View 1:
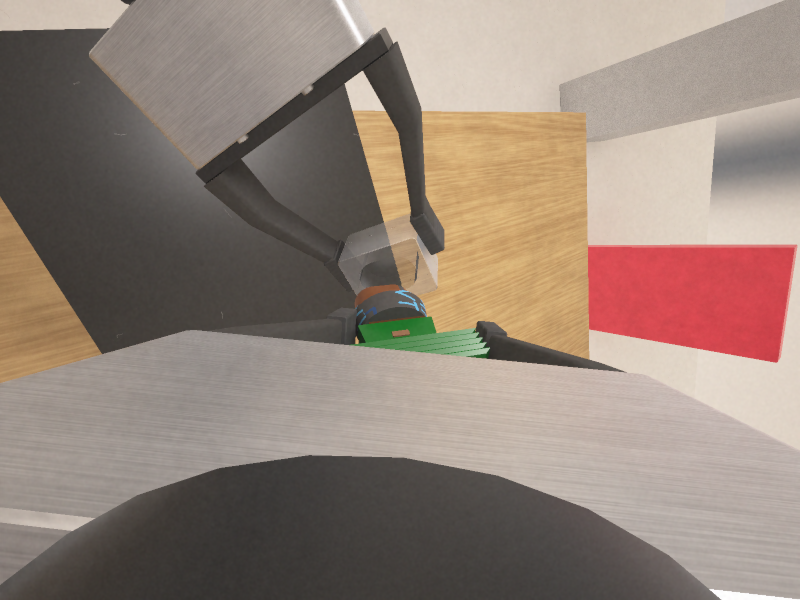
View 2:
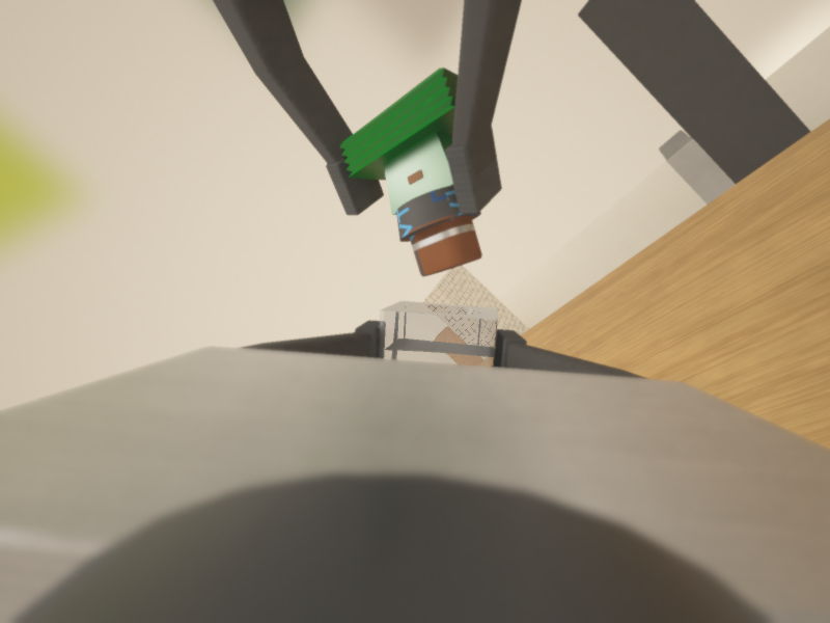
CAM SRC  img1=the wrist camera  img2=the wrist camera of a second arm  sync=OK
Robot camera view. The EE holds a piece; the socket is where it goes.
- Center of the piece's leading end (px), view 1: (381, 300)
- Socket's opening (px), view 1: (388, 276)
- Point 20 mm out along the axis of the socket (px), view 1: (382, 302)
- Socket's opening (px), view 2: (442, 309)
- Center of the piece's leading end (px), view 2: (451, 267)
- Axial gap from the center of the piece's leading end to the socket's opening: 1.58 cm
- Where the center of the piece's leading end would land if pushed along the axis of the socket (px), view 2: (448, 309)
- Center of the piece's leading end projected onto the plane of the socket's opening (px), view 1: (385, 280)
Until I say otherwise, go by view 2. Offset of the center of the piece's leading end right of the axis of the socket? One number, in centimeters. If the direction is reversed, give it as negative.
0.22
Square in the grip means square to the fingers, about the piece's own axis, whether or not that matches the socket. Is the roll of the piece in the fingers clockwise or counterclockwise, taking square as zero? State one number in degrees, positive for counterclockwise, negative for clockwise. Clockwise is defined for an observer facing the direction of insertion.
1
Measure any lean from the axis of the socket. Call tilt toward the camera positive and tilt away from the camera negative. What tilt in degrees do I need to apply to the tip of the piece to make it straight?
-4°
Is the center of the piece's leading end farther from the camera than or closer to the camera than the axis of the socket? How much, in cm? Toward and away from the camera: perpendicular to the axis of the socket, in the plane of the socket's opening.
0.15 cm farther
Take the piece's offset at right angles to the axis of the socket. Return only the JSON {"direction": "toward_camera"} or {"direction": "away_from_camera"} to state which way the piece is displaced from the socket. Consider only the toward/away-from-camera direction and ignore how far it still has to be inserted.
{"direction": "away_from_camera"}
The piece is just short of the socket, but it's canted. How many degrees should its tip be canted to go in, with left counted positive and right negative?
+20°
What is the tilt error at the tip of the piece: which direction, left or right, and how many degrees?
Right, 20°
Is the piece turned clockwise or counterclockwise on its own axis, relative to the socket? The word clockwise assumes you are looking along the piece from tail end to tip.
Clockwise
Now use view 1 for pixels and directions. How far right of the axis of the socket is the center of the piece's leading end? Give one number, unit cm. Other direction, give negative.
-0.07
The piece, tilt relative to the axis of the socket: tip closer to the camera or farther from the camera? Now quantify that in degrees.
11 degrees farther
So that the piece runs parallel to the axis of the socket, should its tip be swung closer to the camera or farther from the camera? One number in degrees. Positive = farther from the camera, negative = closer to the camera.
-11
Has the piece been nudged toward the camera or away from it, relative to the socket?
Away from it
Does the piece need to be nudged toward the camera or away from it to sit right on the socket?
Toward it
